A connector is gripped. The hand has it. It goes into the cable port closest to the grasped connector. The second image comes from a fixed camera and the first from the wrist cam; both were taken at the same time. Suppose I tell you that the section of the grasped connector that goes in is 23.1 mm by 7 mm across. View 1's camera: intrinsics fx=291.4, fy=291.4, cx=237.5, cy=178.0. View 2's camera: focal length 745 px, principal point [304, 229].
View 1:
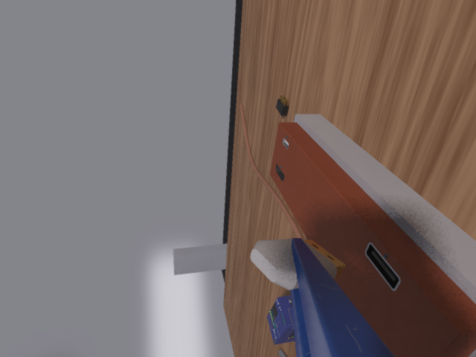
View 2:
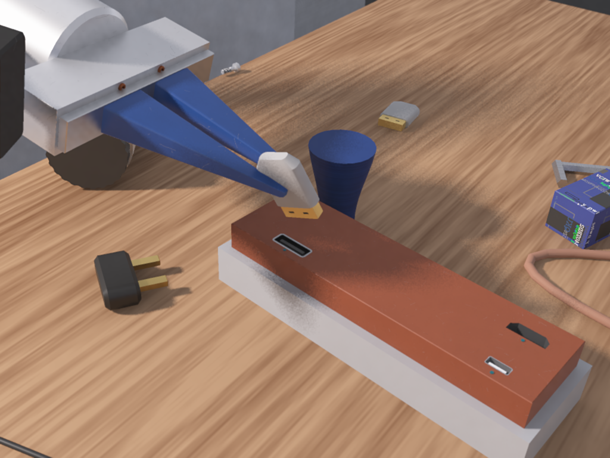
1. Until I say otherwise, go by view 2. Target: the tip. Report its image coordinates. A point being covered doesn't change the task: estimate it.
[304, 213]
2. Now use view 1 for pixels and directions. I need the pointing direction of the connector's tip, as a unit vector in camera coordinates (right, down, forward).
[0.79, 0.09, 0.61]
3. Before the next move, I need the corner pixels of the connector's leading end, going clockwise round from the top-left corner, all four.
[311, 239], [346, 264], [340, 277], [306, 250]
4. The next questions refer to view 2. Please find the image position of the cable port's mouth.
[292, 245]
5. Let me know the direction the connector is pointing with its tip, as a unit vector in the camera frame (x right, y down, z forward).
[0.39, 0.71, 0.59]
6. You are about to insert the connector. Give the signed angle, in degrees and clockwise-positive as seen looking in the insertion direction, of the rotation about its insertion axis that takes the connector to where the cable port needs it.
+11°
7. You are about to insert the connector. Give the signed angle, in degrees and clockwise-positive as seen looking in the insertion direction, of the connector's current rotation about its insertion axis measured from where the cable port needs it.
-11°
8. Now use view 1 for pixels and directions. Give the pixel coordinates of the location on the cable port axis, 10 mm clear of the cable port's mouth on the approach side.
[364, 267]
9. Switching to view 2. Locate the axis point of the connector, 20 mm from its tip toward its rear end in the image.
[290, 187]
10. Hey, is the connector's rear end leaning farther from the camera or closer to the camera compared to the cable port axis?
Closer
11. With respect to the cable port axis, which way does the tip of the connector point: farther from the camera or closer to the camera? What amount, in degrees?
4° farther
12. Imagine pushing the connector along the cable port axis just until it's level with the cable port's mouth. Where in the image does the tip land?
[302, 252]
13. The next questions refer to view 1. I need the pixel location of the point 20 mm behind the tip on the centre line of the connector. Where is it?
[299, 260]
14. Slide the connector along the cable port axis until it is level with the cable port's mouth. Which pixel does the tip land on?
[371, 251]
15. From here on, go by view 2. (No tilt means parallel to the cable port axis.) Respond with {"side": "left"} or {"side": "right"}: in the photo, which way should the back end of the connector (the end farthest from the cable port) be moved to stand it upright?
{"side": "right"}
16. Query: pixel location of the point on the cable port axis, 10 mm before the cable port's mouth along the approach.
[292, 231]
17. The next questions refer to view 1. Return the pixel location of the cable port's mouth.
[381, 265]
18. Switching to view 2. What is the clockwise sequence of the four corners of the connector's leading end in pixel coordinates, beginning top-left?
[291, 208], [323, 210], [317, 219], [285, 217]
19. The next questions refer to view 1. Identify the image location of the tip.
[325, 257]
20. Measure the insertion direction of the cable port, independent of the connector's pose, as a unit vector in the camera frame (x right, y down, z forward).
[0.97, -0.04, 0.23]
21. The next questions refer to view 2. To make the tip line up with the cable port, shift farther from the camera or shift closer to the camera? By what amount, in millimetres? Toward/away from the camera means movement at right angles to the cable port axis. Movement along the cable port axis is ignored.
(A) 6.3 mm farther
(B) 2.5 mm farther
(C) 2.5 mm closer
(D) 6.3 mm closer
A
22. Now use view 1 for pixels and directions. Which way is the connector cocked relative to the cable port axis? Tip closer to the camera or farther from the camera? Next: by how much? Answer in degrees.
25° farther
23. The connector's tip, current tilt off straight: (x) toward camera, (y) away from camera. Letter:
y
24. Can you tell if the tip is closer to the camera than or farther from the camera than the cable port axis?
Farther
